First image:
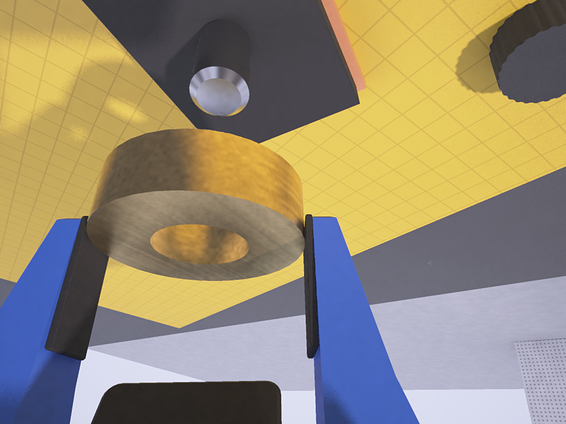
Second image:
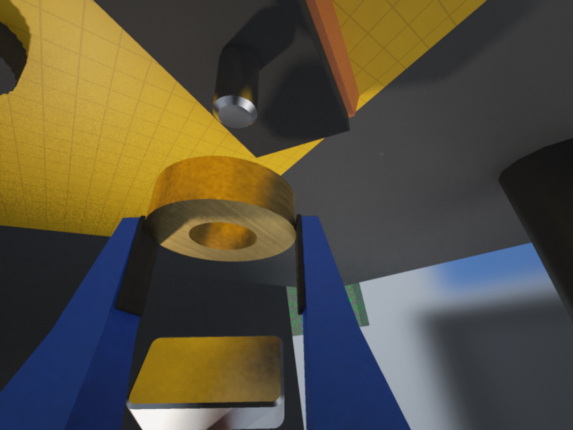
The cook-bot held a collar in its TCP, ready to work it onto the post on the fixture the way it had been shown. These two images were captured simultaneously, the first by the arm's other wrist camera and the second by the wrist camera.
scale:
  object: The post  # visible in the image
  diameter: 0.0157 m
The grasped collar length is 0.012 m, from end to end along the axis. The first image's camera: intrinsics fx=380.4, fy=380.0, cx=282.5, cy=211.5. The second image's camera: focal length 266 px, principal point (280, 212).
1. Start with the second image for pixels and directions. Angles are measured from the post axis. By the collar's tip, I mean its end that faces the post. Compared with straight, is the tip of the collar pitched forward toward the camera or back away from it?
The tip is pitched back away from the camera.
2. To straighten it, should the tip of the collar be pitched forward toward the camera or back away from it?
The tip should be pitched forward toward the camera.
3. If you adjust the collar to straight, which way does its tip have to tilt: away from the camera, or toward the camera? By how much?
Toward the camera, 7.3 degrees
